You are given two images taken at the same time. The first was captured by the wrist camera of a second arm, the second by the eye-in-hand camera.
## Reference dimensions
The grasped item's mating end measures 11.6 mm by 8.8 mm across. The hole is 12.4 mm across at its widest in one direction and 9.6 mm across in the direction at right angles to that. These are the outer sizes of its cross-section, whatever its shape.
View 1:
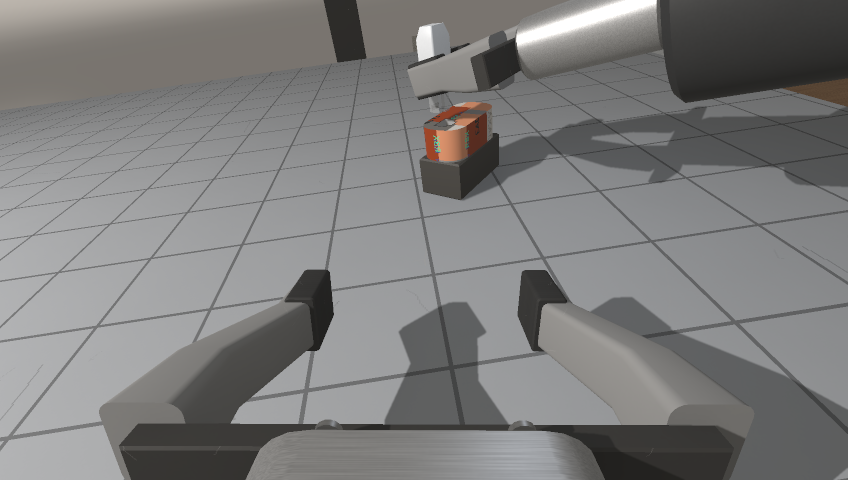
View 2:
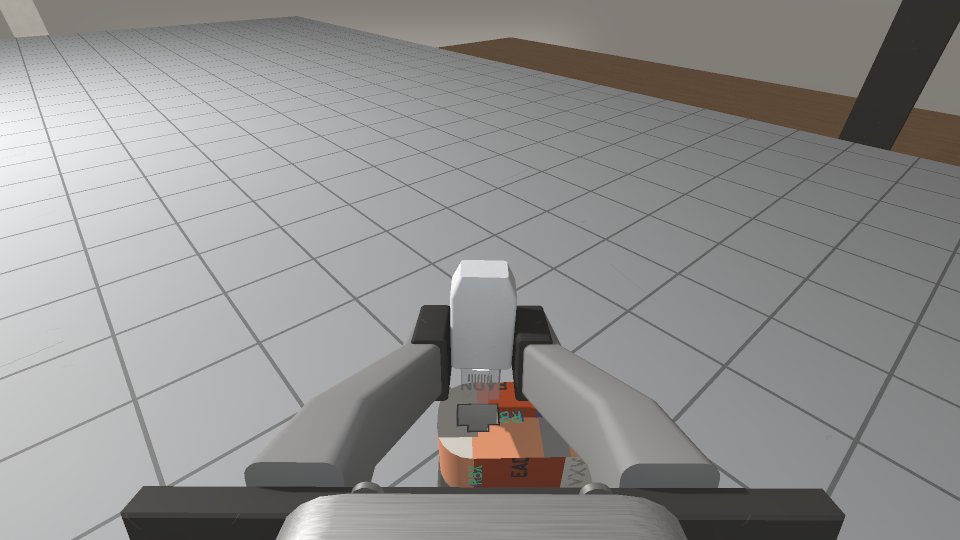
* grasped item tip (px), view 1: [440, 110]
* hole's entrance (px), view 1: [445, 122]
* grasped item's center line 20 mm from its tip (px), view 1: [436, 75]
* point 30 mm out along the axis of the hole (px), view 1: [441, 70]
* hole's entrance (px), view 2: [477, 414]
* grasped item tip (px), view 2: [479, 391]
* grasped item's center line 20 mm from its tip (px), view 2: [481, 343]
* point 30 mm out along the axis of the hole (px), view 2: [478, 345]
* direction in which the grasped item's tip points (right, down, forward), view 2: [-0.03, 0.84, 0.55]
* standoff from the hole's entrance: 6.9 mm
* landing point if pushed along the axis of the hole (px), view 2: [479, 405]
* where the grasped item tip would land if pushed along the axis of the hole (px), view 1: [441, 121]
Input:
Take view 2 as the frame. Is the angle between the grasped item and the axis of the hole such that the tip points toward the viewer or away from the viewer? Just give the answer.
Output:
toward
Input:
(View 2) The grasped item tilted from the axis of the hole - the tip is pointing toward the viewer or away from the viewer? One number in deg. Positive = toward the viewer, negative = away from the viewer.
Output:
2
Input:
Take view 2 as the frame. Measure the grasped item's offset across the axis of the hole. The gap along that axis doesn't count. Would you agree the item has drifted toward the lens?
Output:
No
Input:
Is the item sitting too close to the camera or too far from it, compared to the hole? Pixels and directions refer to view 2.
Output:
Too far
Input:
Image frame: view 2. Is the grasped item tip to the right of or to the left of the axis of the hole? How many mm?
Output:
0.6 mm right
